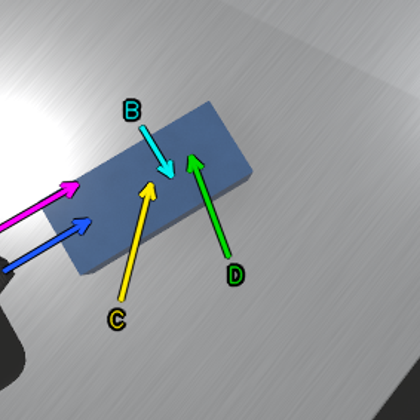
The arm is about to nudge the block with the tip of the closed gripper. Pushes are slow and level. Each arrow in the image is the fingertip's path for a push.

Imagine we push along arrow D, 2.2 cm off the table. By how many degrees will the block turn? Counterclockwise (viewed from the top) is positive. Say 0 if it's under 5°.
32
